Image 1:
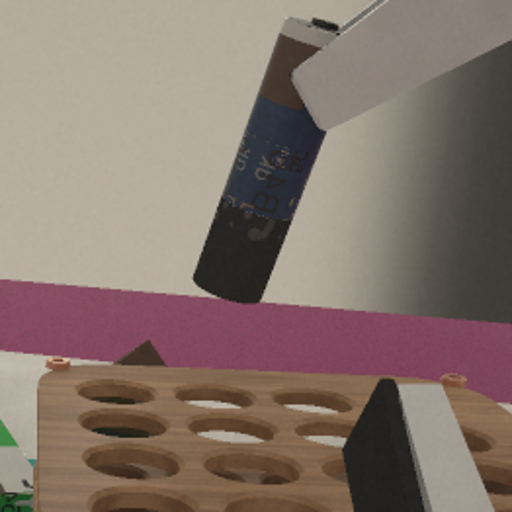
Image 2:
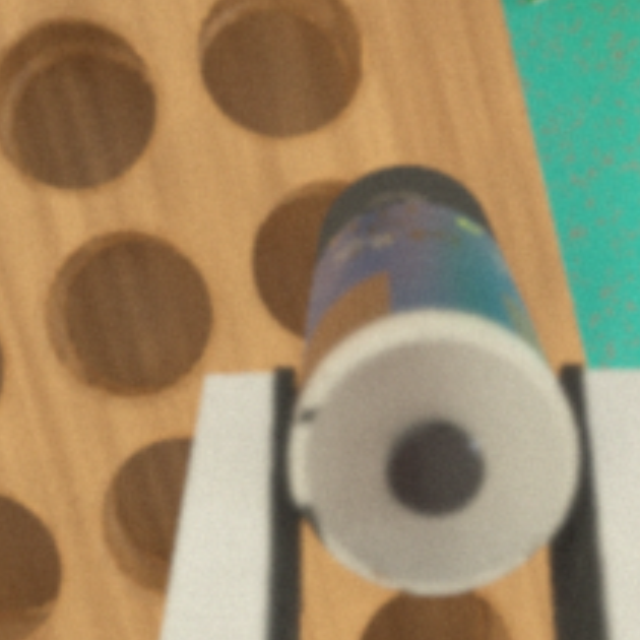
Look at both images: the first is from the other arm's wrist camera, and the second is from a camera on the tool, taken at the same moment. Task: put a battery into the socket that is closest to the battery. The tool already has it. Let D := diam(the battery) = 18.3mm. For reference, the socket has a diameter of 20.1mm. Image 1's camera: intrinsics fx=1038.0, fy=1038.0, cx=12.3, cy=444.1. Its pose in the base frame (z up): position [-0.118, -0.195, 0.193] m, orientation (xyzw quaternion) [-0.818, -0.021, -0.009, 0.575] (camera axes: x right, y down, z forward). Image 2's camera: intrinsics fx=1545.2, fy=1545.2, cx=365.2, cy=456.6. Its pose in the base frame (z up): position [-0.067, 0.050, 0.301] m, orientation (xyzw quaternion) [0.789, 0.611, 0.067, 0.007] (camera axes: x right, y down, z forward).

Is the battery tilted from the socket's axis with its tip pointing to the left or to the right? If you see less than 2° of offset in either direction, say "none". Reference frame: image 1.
left
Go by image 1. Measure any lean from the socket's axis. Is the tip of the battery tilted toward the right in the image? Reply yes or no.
no
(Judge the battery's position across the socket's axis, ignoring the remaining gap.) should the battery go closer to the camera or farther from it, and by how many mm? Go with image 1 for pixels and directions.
closer to the camera, 5.2 mm
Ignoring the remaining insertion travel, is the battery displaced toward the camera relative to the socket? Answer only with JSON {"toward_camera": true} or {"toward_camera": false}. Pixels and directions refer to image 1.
{"toward_camera": false}
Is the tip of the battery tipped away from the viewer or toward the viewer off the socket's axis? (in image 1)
away
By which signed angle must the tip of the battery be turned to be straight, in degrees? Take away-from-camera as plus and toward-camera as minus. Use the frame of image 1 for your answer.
-6°
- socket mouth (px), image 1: (214, 395)
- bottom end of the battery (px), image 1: (226, 289)
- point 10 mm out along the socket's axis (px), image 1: (218, 358)
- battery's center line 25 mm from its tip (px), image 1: (261, 196)
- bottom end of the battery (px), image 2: (405, 252)
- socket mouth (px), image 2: (335, 262)
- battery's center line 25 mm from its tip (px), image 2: (413, 311)
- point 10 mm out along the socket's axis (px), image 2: (342, 259)
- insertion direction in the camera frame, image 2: [-0.10, -0.09, 0.99]
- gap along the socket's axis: 26.9 mm
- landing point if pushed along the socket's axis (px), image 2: (378, 260)
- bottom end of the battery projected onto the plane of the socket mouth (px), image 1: (215, 390)
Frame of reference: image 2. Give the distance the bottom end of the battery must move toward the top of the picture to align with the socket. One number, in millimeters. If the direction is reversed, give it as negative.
-0.2
